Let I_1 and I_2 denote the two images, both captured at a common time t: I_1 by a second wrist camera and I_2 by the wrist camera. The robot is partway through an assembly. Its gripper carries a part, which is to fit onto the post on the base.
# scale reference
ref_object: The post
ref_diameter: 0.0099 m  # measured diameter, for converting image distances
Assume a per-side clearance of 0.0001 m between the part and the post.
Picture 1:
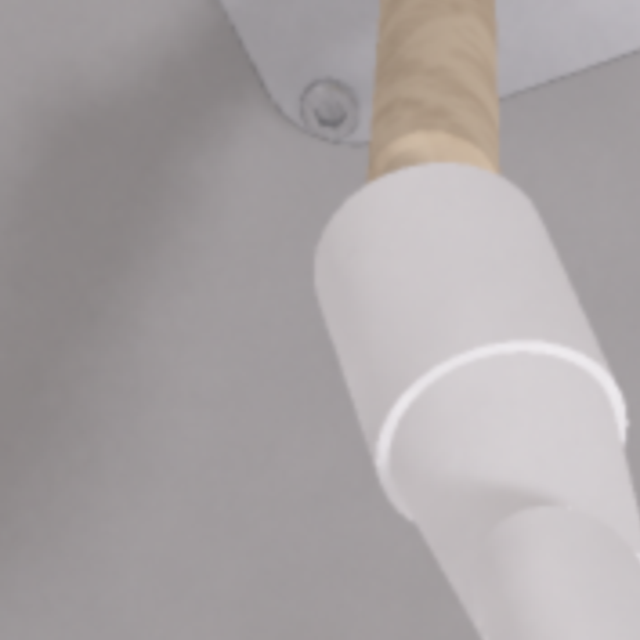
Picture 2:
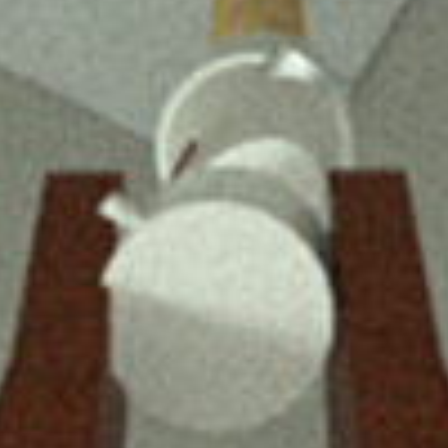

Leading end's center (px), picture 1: (431, 261)
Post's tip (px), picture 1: (433, 196)
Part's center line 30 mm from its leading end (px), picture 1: (541, 539)
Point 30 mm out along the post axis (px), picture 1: (428, 413)
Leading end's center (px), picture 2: (262, 118)
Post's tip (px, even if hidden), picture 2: (260, 78)
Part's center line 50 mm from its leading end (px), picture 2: (239, 212)
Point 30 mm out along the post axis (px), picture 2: (266, 207)
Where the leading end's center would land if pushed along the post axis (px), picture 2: (260, 79)
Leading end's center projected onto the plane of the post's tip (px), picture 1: (432, 196)
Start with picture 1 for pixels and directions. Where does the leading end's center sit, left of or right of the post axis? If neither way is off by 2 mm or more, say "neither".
neither
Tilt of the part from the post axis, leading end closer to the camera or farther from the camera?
Closer
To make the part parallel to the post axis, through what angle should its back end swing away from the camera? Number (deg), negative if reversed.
-7
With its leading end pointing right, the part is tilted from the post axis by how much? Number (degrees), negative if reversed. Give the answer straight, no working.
-14
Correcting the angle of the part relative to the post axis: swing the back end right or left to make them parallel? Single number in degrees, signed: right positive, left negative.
-14
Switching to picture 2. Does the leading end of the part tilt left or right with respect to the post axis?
Right
